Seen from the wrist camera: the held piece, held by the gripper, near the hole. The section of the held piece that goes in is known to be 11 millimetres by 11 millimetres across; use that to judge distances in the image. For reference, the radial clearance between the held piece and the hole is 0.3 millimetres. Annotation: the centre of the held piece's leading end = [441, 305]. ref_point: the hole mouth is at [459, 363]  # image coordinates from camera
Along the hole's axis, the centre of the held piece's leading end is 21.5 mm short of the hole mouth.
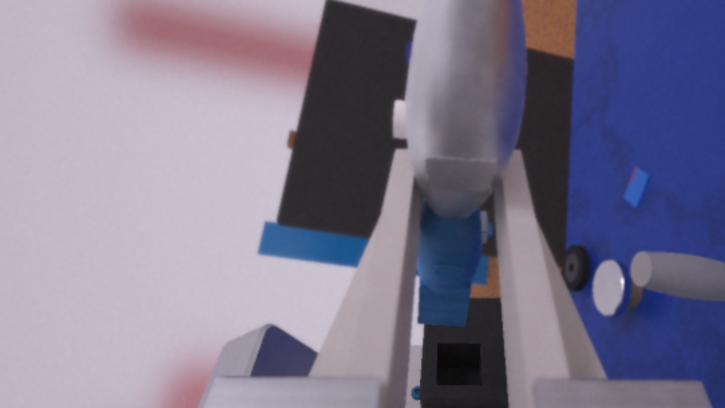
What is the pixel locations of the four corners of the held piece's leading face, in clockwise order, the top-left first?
[421, 285], [463, 287], [463, 326], [418, 324]
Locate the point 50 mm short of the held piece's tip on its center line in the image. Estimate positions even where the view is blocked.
[458, 141]
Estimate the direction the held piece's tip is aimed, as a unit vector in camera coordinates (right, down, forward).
[-0.07, 0.74, 0.67]
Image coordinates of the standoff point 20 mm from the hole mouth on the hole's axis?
[459, 318]
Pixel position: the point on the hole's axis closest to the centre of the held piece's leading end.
[459, 314]
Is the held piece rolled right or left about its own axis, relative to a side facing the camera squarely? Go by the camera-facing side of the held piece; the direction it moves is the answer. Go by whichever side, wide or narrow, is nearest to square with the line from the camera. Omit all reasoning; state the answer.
Right
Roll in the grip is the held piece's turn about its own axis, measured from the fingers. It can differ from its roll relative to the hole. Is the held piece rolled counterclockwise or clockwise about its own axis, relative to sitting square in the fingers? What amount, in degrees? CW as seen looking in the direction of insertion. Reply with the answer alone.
0°
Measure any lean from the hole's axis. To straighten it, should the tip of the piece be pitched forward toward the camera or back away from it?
The tip should be pitched forward toward the camera.
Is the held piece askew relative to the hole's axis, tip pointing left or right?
Left
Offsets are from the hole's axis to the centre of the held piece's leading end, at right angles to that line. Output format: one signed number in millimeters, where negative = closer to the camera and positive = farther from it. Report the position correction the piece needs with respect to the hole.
-2.7
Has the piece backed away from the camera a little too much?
Yes
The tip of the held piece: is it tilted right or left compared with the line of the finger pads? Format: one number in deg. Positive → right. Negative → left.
-4
